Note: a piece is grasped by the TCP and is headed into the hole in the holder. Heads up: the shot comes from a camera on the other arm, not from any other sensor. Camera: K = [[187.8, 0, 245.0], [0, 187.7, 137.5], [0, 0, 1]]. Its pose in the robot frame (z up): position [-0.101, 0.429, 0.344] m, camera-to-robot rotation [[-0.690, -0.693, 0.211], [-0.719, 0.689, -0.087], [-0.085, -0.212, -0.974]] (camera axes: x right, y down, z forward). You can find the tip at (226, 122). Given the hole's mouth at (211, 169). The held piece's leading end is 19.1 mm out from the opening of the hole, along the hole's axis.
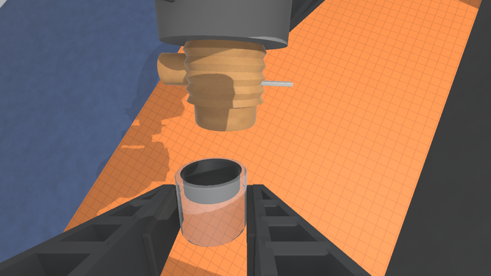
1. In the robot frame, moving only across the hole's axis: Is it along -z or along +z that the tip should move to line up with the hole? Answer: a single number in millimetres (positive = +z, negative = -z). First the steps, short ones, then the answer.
Move right ≈ -5.8 mm, along [-0.62, -0.75, -0.22]
Move farther from the camera ≈ 3.4 mm, along [0.49, -0.16, -0.85]
z: -5.8 × -0.22 + 3.4 × -0.85 = -1.6 mm
Answer: -1.6
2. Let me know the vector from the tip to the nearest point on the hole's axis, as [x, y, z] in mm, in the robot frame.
[5.3, 3.8, -1.6]
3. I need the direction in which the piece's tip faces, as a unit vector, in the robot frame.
[-0.55, 0.63, -0.54]
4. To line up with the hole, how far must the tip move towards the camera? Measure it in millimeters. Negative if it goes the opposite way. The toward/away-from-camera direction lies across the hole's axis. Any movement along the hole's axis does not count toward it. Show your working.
Tip at (226, 122), hole at (211, 169)
Gap along the axis ≈ 19.1 mm
Pushed straight in, it lands at (227, 172)
Its miss has a component of 4.0 px closer to the camera
Scale that way ≈ 1.18 px/mm
Offset = 4.0 / 1.18 = 3.4 mm
Answer: -3.4
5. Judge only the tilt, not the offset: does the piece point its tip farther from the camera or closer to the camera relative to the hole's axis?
Farther
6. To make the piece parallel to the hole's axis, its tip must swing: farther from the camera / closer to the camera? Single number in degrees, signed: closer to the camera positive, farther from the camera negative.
5
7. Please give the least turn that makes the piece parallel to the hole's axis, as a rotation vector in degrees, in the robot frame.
[3, 4, 2]
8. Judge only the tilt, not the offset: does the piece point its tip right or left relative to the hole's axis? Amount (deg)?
Left, 1°
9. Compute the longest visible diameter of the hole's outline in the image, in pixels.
58 px
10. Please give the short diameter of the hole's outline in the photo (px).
25 px
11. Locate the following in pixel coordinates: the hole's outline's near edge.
(211, 184)
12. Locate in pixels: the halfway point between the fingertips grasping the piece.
(221, 4)
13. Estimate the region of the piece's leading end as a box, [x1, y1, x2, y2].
[197, 115, 254, 131]
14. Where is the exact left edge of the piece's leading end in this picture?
(197, 122)
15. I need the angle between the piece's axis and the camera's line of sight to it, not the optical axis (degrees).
74°
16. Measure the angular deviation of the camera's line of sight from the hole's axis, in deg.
65°
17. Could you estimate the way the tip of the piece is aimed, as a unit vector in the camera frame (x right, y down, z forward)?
[-0.03, 0.93, 0.36]
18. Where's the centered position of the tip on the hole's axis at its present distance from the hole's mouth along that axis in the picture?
(209, 120)
